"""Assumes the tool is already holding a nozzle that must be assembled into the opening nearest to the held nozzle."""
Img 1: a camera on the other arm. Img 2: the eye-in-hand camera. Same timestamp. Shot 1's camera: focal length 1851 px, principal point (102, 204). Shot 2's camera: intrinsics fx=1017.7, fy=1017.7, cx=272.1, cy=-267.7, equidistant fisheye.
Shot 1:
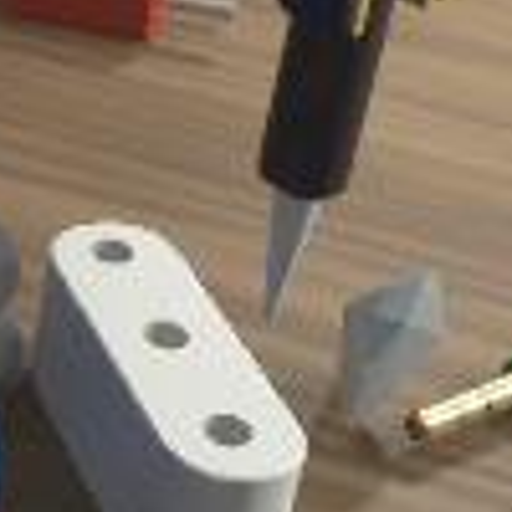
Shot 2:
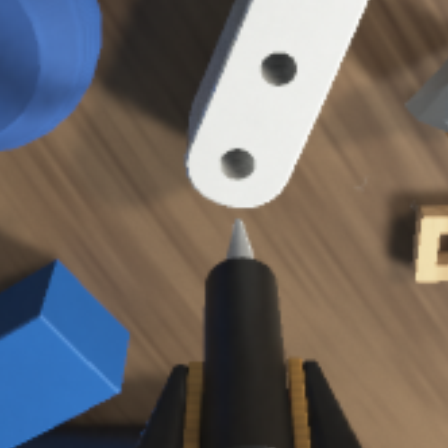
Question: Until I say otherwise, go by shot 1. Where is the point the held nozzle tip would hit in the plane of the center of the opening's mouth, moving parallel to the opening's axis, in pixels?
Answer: (240, 438)

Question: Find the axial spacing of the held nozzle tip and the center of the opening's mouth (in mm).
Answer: 23.5

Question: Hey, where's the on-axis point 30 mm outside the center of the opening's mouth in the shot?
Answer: (262, 276)

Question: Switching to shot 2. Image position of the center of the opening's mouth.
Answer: (237, 164)

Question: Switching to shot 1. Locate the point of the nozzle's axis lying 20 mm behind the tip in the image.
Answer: (293, 208)

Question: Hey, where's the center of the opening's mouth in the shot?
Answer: (227, 430)

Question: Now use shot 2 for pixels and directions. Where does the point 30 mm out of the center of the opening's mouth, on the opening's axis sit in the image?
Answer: (237, 226)

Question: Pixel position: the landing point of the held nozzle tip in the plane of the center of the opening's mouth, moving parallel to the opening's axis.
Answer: (238, 174)

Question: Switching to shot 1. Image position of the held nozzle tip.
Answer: (267, 319)

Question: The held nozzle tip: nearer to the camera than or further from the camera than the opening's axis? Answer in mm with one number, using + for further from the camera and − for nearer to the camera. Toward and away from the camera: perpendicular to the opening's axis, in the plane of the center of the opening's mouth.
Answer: -1.4

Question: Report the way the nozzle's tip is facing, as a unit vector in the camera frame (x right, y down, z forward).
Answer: [-0.15, 0.84, 0.51]

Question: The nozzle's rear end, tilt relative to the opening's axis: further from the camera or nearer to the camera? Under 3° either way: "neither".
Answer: neither

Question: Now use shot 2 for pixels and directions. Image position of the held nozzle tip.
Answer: (238, 221)

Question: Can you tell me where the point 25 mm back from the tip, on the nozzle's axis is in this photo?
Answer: (240, 283)
